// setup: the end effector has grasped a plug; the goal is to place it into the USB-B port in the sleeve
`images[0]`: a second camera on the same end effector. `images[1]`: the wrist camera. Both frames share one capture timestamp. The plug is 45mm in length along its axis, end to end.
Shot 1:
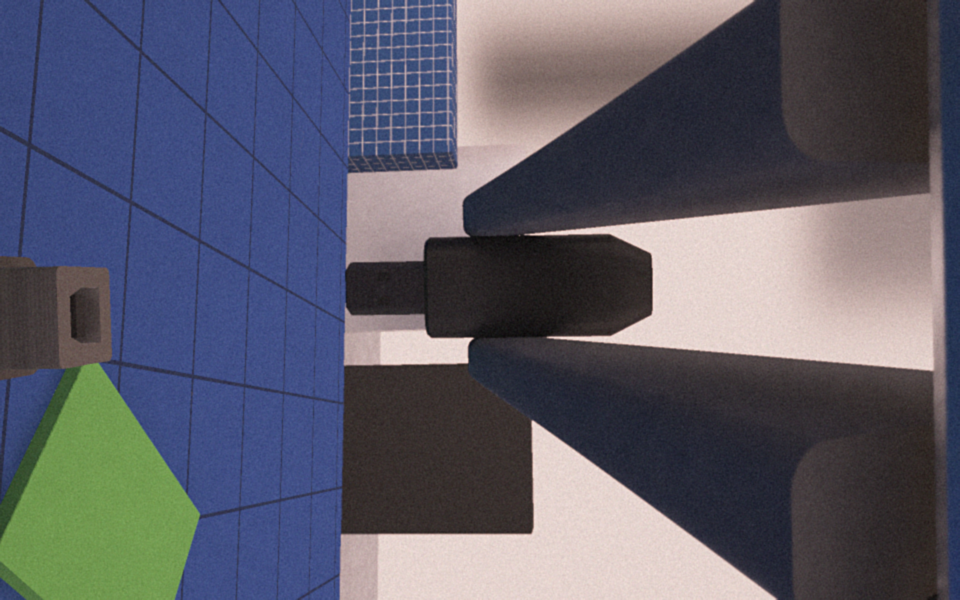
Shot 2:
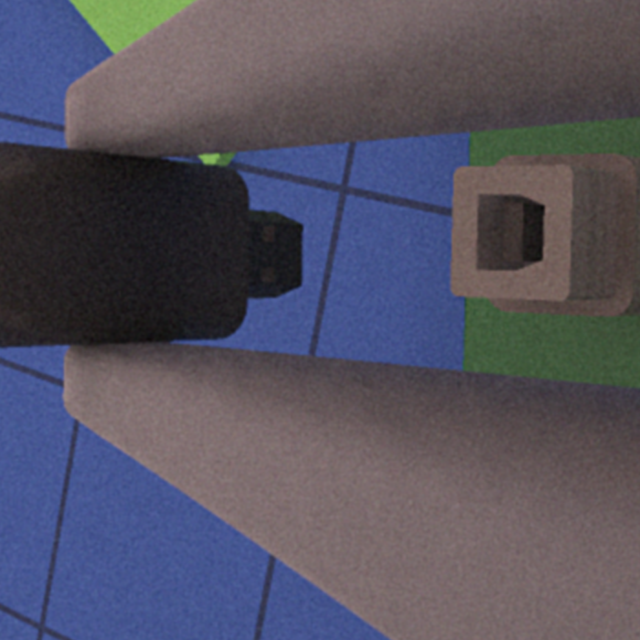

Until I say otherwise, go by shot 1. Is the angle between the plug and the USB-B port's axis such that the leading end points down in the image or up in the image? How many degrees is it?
Up, 1 deg
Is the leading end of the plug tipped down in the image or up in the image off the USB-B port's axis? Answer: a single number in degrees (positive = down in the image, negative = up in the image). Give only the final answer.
-1
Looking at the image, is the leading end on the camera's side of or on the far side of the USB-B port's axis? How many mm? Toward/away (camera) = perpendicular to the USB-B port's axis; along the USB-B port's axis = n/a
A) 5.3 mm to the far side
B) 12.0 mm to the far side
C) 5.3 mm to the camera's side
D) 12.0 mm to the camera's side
A
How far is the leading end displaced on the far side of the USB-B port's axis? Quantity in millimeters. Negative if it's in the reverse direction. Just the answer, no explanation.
5.3
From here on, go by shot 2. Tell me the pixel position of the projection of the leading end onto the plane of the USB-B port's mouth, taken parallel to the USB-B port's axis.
[464, 258]
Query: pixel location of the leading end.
[270, 254]
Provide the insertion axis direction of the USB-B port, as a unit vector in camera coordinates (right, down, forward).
[0.65, 0.00, 0.76]
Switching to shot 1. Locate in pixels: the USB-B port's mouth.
[85, 315]
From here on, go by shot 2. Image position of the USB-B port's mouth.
[509, 232]
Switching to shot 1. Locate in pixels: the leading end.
[350, 288]
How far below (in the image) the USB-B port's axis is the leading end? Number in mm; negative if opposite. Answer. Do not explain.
-3.0
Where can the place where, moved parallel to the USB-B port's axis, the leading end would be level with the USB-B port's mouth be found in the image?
[104, 295]
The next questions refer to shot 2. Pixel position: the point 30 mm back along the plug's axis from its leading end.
[50, 247]
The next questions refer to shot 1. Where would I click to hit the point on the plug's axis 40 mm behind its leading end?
[618, 284]
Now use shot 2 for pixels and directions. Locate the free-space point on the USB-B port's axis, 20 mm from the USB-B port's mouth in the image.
[422, 228]
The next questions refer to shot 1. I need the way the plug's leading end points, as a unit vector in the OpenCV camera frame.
[-1.00, 0.02, 0.07]
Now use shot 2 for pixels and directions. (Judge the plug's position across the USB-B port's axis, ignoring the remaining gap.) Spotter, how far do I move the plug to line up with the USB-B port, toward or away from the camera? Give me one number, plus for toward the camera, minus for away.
+5.3 mm
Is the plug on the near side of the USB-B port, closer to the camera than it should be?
No
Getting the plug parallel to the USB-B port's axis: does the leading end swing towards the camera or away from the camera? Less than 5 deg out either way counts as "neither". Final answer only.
neither
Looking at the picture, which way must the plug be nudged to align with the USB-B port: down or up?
Up
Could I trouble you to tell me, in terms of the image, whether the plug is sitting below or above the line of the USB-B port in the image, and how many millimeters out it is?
Below, 3.0 mm
